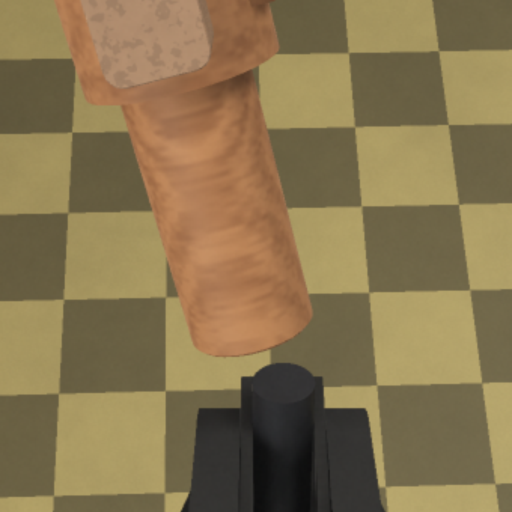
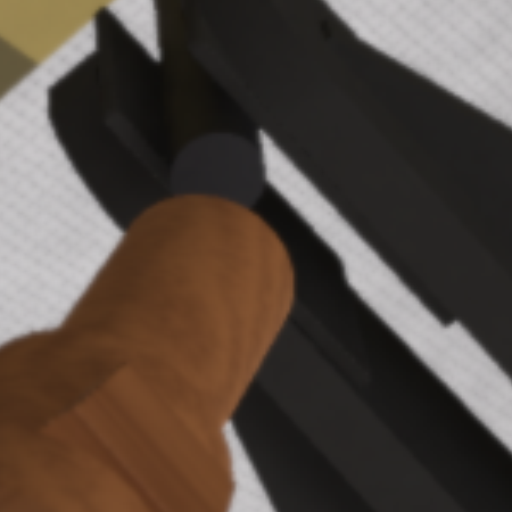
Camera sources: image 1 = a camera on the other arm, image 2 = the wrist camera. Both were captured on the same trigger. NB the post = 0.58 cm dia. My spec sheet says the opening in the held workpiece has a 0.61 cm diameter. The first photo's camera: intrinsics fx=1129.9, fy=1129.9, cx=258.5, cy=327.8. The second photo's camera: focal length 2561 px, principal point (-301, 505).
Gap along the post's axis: 7.5 mm
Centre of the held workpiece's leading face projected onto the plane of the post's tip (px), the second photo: (199, 221)

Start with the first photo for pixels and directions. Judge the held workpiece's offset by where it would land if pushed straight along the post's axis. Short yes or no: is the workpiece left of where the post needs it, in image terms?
Yes

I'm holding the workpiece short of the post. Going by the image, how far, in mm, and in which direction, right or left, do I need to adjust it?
2.7 mm, right
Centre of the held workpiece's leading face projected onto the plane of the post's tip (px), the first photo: (253, 394)
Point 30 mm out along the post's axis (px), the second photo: (250, 419)
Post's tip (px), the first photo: (283, 382)
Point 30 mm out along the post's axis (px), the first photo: (288, 77)
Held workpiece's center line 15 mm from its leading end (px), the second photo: (131, 392)
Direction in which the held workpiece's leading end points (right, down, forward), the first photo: [0.24, 0.88, 0.41]

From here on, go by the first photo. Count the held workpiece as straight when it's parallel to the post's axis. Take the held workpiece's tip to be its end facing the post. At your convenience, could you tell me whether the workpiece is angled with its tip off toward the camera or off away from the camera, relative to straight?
Toward

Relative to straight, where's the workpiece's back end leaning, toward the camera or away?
It's leaning away from the camera.
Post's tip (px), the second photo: (218, 176)
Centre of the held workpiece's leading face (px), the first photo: (253, 328)

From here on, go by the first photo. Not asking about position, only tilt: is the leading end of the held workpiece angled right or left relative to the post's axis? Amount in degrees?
14.0 degrees right

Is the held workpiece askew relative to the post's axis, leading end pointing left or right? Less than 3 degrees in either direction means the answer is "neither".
Right

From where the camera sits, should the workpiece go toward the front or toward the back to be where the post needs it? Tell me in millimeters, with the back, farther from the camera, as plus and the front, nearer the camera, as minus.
+1.6 mm

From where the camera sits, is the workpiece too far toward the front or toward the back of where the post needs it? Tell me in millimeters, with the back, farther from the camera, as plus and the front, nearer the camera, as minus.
-1.6 mm
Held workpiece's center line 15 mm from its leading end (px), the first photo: (208, 165)
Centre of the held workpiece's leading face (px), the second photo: (205, 275)
